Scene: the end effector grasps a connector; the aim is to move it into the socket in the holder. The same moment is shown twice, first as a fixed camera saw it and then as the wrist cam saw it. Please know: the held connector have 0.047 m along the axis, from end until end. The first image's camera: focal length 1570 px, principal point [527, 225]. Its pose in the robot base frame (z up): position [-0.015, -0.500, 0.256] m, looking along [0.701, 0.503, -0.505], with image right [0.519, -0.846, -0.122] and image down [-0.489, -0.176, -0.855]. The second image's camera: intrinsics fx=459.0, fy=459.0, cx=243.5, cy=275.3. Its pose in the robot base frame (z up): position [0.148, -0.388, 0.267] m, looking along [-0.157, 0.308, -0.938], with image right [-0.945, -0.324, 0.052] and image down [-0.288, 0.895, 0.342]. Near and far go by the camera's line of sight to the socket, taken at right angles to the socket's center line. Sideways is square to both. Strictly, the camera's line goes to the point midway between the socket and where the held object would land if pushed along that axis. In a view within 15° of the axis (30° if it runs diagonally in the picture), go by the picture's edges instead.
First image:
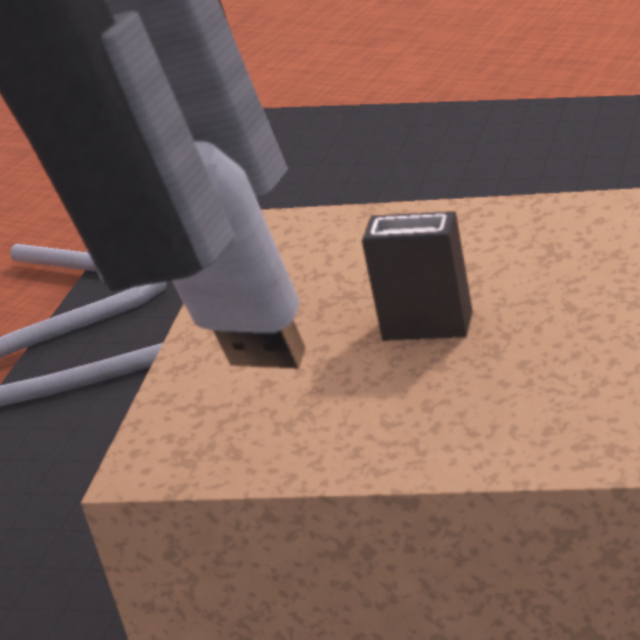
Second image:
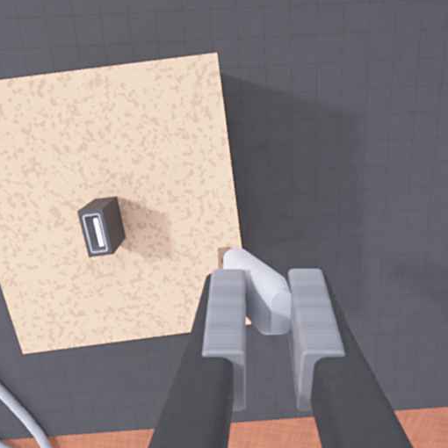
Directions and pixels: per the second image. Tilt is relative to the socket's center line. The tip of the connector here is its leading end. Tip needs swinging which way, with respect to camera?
Toward the camera.
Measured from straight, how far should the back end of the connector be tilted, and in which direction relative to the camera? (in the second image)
9°, away from the camera
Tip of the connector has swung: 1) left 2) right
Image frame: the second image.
1
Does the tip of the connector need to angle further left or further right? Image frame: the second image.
Further right
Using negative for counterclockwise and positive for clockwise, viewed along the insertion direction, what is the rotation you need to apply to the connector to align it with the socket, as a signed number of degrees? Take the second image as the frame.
-6°
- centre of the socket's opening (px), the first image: [408, 224]
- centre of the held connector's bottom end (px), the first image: [268, 357]
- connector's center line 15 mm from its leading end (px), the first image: [241, 299]
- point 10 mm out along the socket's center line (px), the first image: [399, 176]
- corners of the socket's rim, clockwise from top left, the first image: [378, 219], [443, 215], [439, 229], [373, 233]
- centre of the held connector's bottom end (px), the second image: [223, 263]
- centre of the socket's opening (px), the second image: [95, 233]
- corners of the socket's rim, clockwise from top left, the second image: [83, 216], [98, 214], [106, 250], [92, 251]
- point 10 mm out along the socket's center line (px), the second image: [87, 241]
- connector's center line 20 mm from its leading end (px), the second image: [244, 281]
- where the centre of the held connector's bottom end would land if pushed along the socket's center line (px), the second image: [223, 262]
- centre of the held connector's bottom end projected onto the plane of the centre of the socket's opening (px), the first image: [269, 361]
